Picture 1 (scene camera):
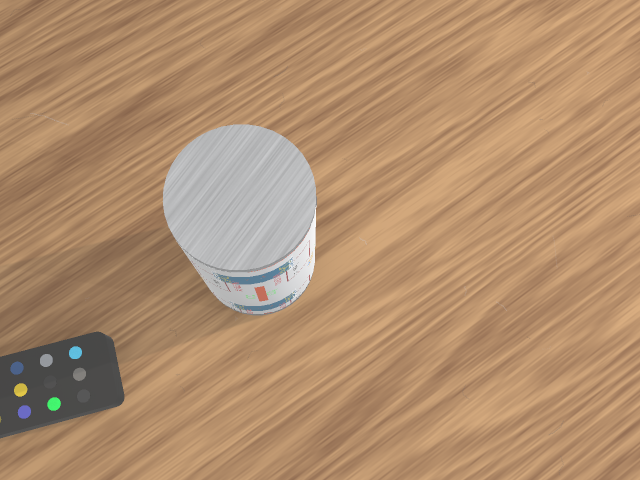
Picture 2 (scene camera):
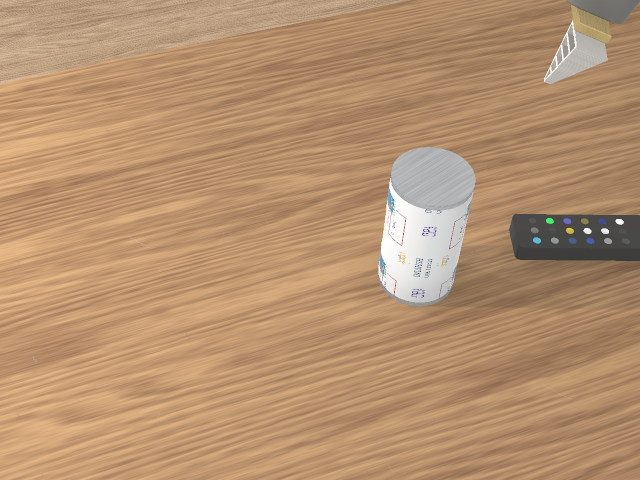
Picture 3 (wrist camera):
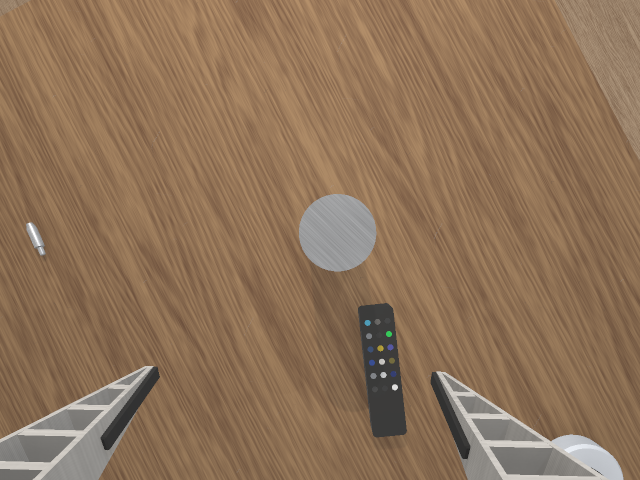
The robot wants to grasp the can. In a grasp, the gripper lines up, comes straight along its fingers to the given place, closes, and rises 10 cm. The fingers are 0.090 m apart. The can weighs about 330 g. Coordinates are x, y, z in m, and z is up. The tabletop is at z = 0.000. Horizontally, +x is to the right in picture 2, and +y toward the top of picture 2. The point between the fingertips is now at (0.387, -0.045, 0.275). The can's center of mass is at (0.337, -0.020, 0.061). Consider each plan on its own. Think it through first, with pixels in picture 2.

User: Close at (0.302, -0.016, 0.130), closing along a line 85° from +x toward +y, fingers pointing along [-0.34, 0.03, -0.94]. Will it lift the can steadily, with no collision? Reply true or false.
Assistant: Open fingertips: (385, 205) and (391, 125)
Their height above the table: 0.130 m
Way in: clear.
Between the pads: nothing. They close 0.020 m to the side of it.
Answer: false

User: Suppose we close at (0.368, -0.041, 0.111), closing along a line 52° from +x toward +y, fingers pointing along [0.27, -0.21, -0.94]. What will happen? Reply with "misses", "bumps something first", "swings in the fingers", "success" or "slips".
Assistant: Open fingertips: (440, 238) and (501, 174)
Their height above the table: 0.111 m
Way in: clear.
The fingers overlap it by 0.013 m from their tips.
They meet a corner or a slope.
That's too steep for friction to hold.
Answer: slips

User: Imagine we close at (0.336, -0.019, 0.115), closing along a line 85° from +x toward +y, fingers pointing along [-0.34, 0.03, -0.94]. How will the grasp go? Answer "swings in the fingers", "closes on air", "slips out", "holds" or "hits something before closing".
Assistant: Open fingertips: (428, 222) and (430, 143)
Their height above the table: 0.115 m
Way in: clear.
The fingers overlap it by 0.009 m from their tips.
Width at the pads: 0.065 m
Once gripped, the pads press on it head-on.
Weight: about 330 g
Center of mass: (423, 228)
The pads can hold that.
Answer: holds
